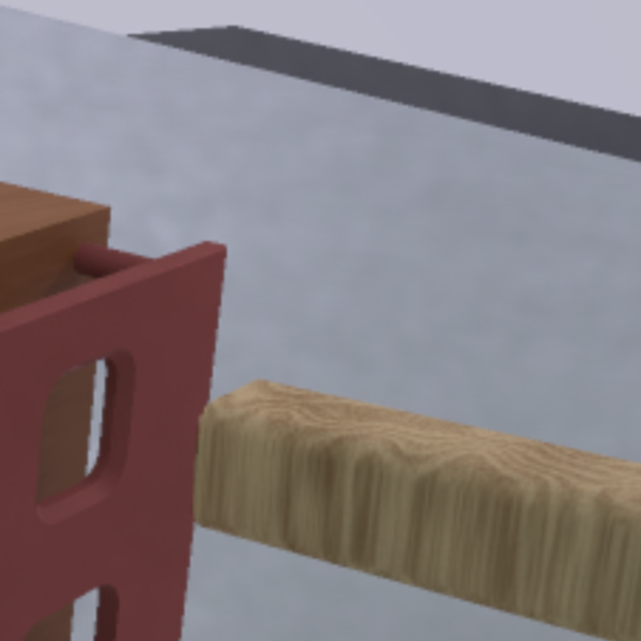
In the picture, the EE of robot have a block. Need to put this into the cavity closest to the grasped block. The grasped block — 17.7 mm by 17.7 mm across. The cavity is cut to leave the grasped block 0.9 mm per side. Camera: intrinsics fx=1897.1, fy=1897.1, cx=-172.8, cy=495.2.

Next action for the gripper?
Tilt the block's rear end 3° down in the image, pivoting on its tip. Shift the block 3.6 mm down in the image. Then slide it straight in.
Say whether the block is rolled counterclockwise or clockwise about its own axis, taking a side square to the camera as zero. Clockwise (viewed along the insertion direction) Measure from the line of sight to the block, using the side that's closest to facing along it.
Counterclockwise
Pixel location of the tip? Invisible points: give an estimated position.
(225, 451)
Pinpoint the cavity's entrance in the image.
(86, 436)
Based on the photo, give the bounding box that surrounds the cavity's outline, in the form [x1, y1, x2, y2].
[41, 355, 130, 519]
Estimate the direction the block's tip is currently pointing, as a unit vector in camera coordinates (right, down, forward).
[-0.76, -0.24, 0.61]
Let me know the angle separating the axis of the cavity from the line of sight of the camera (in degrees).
60°
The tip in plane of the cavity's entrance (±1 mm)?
No
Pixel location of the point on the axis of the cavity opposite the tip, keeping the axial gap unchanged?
(218, 477)
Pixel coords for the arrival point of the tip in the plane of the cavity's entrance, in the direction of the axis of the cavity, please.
(93, 411)
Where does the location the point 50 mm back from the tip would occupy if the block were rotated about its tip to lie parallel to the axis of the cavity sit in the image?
(598, 564)
